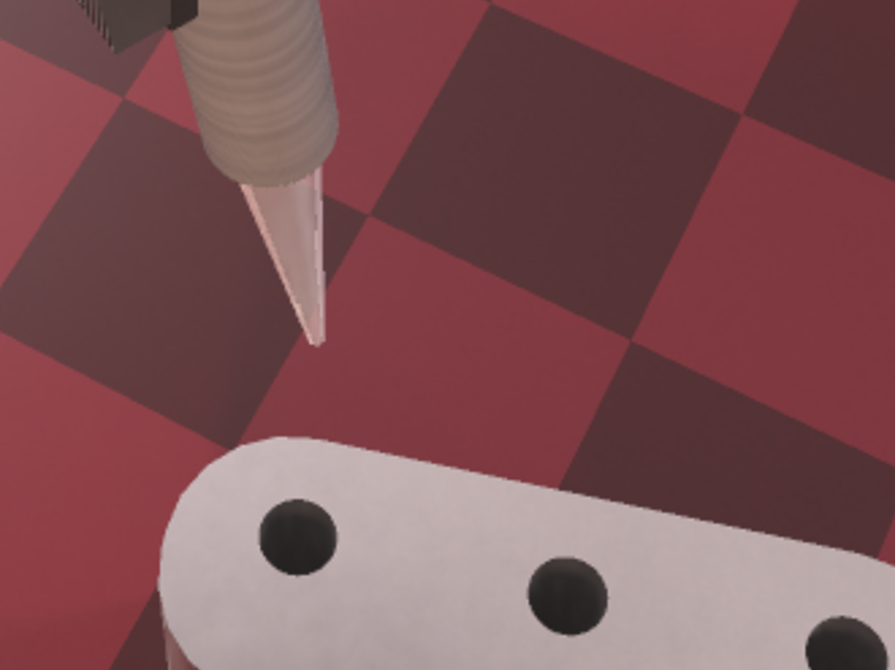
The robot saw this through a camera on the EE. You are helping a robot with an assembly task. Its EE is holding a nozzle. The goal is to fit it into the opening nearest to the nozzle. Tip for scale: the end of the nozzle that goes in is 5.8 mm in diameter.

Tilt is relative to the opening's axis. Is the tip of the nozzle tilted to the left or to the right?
The tip is tilted to the right.
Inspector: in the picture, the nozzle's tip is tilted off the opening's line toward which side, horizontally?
Right
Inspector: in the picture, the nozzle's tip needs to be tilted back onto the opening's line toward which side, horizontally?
Left
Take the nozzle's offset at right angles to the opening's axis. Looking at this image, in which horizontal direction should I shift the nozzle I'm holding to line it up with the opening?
To the left.
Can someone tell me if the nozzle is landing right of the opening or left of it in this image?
It's landing right of it.
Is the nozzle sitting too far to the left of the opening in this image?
No
